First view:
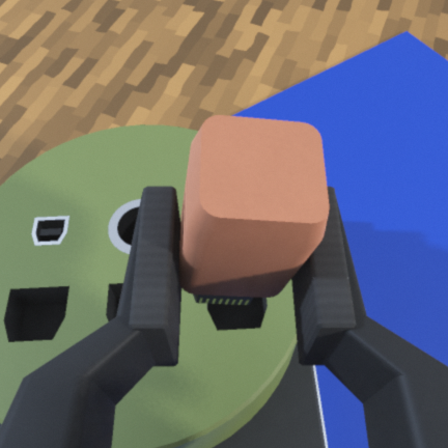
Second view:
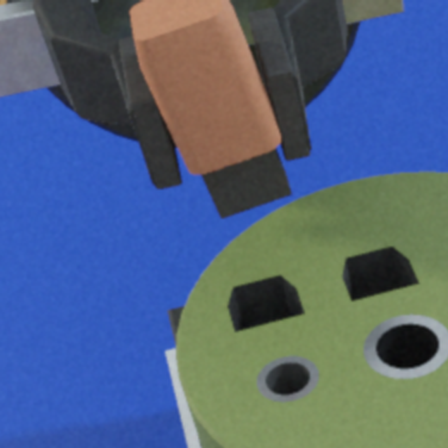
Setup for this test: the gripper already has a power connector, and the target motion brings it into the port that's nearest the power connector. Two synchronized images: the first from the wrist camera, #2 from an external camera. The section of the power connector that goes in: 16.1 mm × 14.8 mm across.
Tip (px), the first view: [222, 271]
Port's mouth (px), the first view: [236, 302]
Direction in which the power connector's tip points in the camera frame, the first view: [-0.14, 0.47, 0.87]
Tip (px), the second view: [252, 189]
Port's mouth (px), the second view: [263, 301]
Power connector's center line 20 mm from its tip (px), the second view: [219, 112]
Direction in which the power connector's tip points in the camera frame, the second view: [0.22, 0.69, 0.69]
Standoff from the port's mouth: 28.6 mm
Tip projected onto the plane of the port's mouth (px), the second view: [275, 285]
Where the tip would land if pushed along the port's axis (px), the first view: [223, 318]
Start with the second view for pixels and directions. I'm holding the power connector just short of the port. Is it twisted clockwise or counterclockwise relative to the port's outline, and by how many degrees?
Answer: Clockwise, 3 degrees.
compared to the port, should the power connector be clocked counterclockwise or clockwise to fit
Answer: counterclockwise
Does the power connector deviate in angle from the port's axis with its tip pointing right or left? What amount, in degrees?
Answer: 8° right
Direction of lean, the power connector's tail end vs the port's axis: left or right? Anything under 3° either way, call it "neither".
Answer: Left
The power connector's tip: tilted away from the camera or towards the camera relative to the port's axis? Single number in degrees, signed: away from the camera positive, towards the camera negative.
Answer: -6
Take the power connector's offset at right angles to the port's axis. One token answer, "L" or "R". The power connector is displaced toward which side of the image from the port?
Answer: R
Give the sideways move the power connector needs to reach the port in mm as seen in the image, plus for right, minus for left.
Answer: -3.6 mm
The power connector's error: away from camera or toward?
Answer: Away from the camera.
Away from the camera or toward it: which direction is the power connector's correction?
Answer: Toward the camera.
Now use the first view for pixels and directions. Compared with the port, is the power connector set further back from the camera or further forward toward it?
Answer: Further forward
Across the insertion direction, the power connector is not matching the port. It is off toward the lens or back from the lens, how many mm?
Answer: Toward the lens, 4.5 mm.
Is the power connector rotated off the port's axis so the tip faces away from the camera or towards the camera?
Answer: Away
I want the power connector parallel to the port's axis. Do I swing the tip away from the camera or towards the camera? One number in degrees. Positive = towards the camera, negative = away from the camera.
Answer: 6
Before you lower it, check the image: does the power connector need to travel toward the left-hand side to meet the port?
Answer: No
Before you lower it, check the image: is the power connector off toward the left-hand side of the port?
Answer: Yes
